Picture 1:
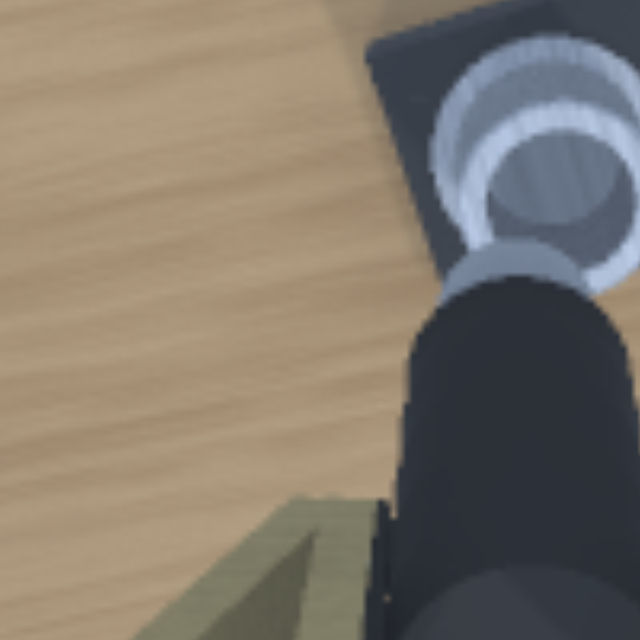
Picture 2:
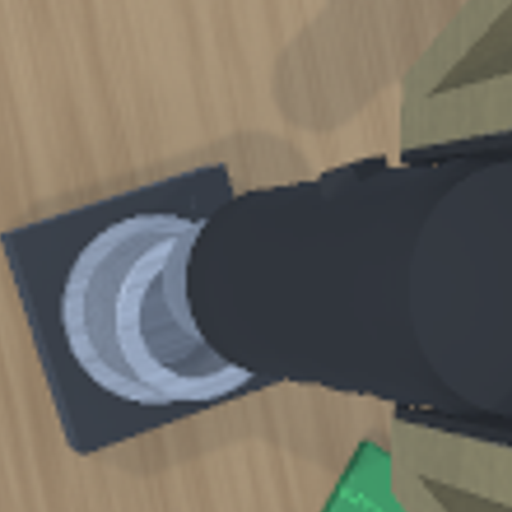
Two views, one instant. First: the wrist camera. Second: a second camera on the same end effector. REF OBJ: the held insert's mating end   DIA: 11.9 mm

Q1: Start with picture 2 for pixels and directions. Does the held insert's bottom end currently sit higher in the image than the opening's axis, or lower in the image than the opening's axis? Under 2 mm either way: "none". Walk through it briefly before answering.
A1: Tip at (223, 280), opening at (198, 317)
Gap along the axis ≈ 18.1 mm
Pushed straight in, it lands at (168, 273)
Its miss has a component of 38.4 px up in the image
Scale that way ≈ 9.63 px/mm
Offset = 38.4 / 9.63 = 4.0 mm
Answer: Higher
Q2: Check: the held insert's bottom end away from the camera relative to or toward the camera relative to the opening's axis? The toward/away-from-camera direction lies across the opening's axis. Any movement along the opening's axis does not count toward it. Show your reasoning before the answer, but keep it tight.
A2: Picture 2: tip at (223, 280), opening at (198, 317)
Picture 1: tip at (515, 310), opening at (561, 203)
Let g be the gap along the axis, d the offset away from picture 2's camera, and s the offset downward in picture 2
s ≈ -4.0 mm
In picture 2 it looks 1.6 mm out along the axis: 0.3 g + 0.95 d + 0.04 s = 1.6
In picture 1 it looks 7.1 mm out along the axis: 0.28 g - 0.88 d + 0.38 s = 7.1
Solving: g = 18.4 mm, d = -3.9 mm
Answer: Toward
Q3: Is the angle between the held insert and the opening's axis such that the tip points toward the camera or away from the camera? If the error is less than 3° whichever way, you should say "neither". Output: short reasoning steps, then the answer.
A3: Tip at (223, 280)
50 mm back along its center line: (472, 287)
If it were straight, that would be at (481, 310)
The difference has a component of 12.0 px toward the camera
At about 15.11 px/mm, that's 12.0 / 15.11 = 0.8 mm
Its tail end leans asin(0.8 / 50) = 1° that way, so its tip points away from the camera
Answer: neither
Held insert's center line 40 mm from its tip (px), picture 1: (525, 546)
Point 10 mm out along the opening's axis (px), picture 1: (569, 239)
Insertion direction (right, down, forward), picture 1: [-0.02, -0.31, 0.95]
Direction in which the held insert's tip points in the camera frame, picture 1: [0.01, -0.32, 0.95]
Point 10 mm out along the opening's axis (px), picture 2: (228, 323)
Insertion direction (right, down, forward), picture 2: [-0.27, -0.05, 0.96]
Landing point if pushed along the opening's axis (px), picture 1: (506, 240)
